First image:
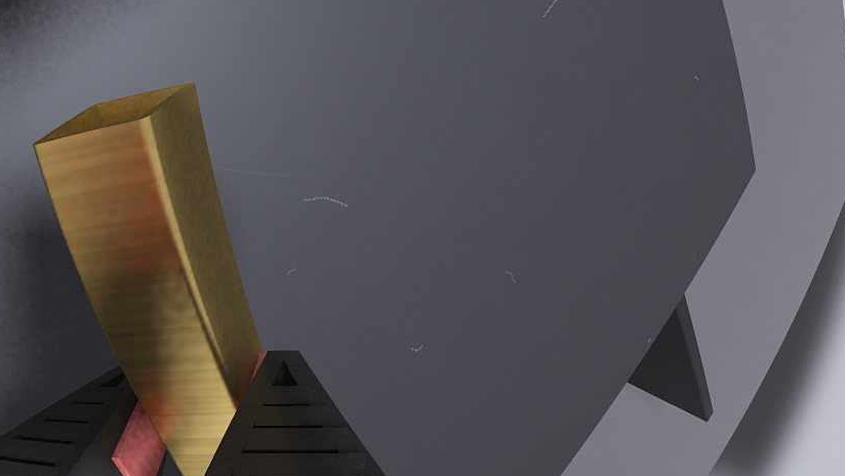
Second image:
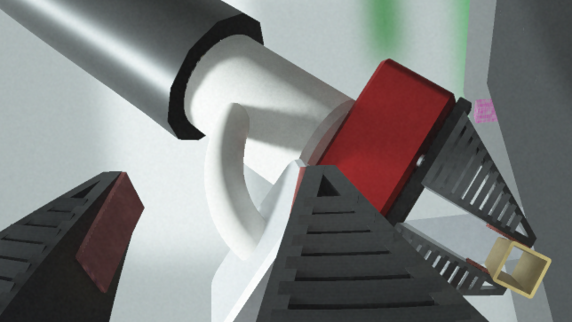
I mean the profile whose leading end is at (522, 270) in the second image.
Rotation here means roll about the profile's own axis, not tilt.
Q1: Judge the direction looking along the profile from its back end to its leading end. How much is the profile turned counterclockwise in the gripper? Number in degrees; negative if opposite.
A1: -3
